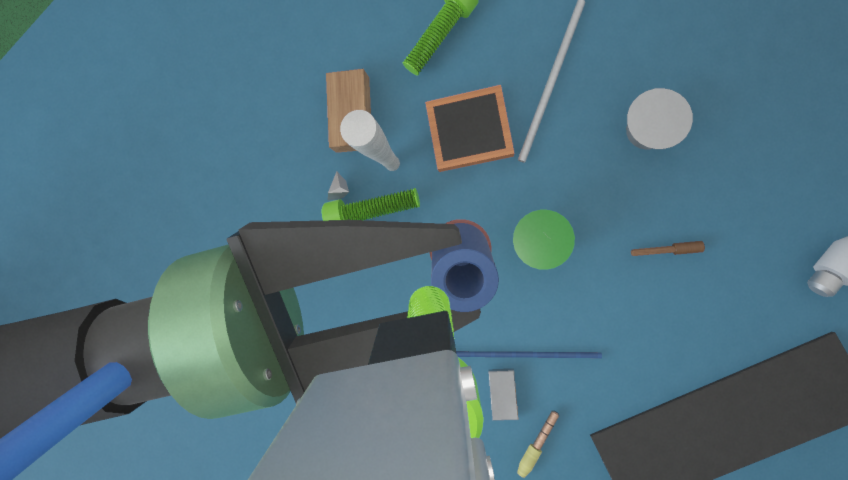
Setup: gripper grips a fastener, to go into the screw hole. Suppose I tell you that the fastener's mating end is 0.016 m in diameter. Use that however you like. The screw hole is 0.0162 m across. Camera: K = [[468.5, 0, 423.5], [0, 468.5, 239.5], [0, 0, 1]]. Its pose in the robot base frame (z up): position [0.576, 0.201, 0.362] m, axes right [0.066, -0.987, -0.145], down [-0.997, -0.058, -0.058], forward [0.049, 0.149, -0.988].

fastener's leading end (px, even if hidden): (429, 304)
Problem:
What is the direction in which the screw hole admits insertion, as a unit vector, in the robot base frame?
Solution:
[0.34, 0.13, -0.93]
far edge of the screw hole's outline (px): (465, 299)
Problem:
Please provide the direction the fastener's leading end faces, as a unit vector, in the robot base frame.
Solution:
[0.30, 0.15, -0.94]
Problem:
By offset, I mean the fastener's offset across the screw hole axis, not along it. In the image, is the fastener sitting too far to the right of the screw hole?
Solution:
No
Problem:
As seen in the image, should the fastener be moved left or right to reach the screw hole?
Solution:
Right
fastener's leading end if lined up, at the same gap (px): (467, 300)
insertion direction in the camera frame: [0.03, -0.29, 0.96]
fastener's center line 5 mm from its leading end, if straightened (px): (428, 310)
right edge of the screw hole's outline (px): (484, 280)
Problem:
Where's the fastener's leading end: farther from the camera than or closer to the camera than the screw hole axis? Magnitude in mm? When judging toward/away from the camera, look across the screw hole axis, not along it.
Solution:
farther, 0.8 mm
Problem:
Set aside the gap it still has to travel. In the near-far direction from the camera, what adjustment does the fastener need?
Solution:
Move it nearer the camera.
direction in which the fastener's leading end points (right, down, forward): [0.01, -0.25, 0.97]
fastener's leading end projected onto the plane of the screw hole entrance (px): (430, 284)
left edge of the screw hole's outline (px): (445, 282)
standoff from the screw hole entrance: 19.5 mm
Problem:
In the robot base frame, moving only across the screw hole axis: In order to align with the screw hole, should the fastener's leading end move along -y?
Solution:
yes
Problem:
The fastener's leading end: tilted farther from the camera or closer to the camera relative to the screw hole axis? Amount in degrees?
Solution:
farther, 2°
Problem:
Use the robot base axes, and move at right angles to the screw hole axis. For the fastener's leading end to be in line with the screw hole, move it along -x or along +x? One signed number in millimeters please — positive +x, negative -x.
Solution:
+2.4
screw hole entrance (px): (464, 281)
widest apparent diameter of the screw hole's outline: 39 px
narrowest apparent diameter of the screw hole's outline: 36 px
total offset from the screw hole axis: 14.7 mm
